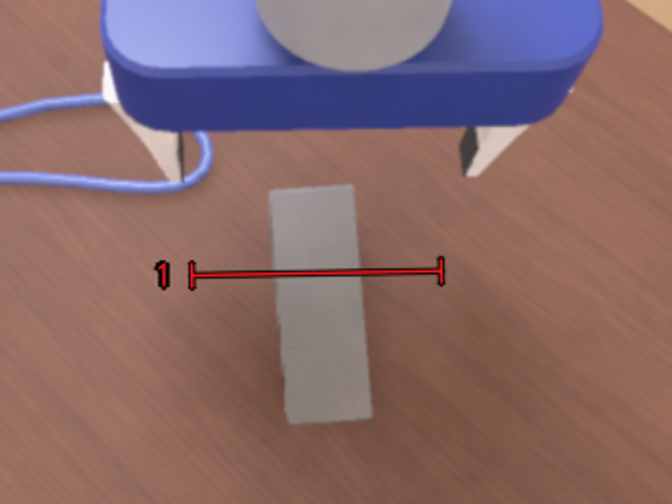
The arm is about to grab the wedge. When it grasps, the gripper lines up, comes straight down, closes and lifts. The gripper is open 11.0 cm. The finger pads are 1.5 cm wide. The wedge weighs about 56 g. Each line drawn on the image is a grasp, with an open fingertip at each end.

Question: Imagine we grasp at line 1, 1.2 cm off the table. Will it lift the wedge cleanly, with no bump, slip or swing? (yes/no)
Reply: yes
